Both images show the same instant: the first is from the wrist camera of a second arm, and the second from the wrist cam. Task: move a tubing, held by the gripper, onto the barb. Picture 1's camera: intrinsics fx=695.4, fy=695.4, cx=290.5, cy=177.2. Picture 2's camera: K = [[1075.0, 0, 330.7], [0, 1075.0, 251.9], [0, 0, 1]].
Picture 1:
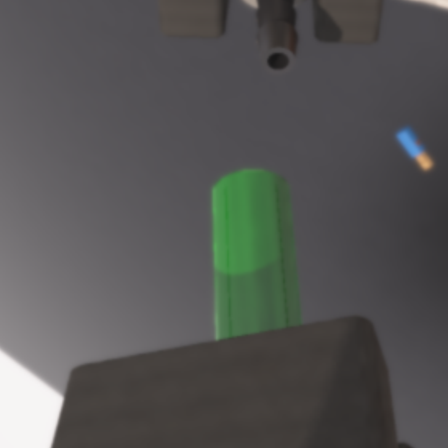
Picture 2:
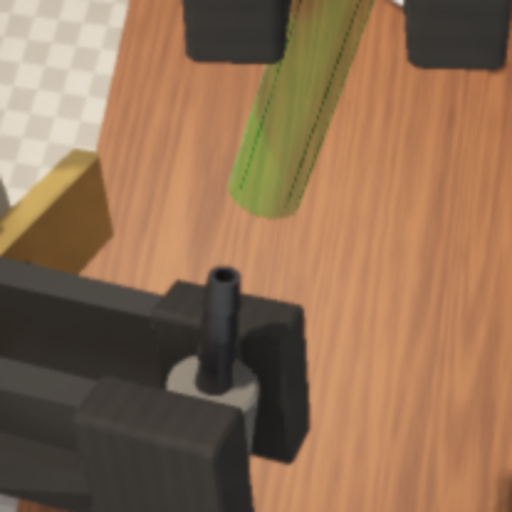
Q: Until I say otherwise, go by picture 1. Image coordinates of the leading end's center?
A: (251, 188)
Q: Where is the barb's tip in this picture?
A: (278, 61)
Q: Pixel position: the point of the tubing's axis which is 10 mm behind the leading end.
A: (255, 272)
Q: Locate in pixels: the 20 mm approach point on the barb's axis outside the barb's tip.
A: (283, 186)
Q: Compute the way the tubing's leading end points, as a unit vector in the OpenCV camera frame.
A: [-0.08, -0.84, 0.54]
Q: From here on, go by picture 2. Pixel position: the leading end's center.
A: (263, 197)
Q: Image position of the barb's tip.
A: (224, 275)
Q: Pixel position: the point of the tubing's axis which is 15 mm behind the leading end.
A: (301, 86)
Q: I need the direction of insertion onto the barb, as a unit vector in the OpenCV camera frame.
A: [-0.14, 0.79, 0.60]
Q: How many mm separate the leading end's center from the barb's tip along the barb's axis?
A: 16.0 mm
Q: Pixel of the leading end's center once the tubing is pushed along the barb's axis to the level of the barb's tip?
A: (250, 302)
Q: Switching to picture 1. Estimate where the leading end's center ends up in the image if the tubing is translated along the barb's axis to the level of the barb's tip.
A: (251, 92)
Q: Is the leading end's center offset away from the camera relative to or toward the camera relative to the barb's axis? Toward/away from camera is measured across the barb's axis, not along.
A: away
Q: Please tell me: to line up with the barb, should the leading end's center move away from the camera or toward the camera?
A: toward
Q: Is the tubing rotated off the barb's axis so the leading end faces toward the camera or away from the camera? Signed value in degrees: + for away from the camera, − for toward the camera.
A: -9
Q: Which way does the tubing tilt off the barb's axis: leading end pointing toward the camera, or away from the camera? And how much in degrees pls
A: toward, 9°
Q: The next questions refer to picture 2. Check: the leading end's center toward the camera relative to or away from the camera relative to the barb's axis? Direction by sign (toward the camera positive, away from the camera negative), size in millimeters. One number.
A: 4.7
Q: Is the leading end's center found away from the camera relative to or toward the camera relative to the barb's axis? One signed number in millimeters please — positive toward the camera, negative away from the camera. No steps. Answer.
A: 4.7
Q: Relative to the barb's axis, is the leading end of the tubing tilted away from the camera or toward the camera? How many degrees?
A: away, 1°
